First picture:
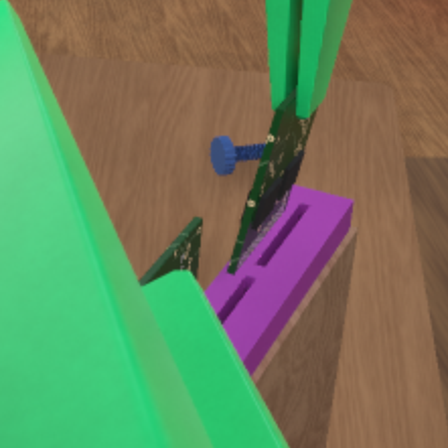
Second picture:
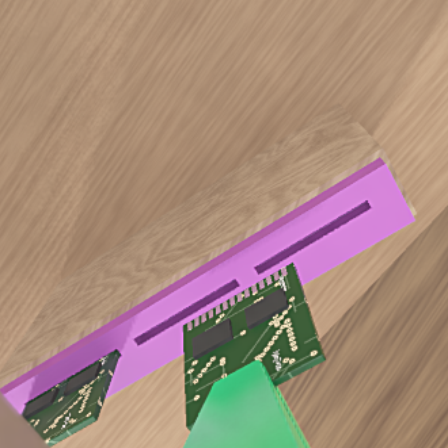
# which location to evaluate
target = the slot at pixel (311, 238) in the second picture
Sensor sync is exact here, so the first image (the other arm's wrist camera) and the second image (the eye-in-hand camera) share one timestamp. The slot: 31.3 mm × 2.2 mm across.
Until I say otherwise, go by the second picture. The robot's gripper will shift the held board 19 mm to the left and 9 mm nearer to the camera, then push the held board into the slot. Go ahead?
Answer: No. That move goes the wrong way. Tilt the held board's tail end 4 deg to the left and 9 deg nearer to the camera, pivoting on its leading end. Move the held board 19 mm to the right and 9 mm nearer to the camera. Then push it straight in.
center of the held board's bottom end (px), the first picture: (256, 241)
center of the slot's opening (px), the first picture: (283, 233)
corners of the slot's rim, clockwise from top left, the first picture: (301, 202), (310, 204), (264, 266), (254, 263)
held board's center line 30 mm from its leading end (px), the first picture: (294, 117)
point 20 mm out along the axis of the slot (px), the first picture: (293, 152)
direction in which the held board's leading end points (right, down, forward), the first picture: [-0.18, 0.84, 0.51]
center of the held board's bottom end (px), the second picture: (238, 296)
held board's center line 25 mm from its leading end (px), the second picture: (248, 355)
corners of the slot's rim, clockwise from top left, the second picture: (254, 267), (367, 200), (371, 208), (258, 274)
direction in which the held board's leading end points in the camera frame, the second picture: [-0.09, -0.58, 0.81]
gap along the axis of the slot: 9 mm
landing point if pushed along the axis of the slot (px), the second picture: (238, 283)
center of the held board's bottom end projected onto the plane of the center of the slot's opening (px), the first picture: (252, 277)

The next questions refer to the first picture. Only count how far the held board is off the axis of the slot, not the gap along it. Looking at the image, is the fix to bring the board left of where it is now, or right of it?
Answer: The fix is to bring it right.

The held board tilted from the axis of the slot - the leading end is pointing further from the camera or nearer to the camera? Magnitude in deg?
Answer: further, 3 deg

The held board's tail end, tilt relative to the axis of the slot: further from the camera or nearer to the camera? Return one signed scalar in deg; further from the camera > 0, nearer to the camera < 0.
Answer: -3
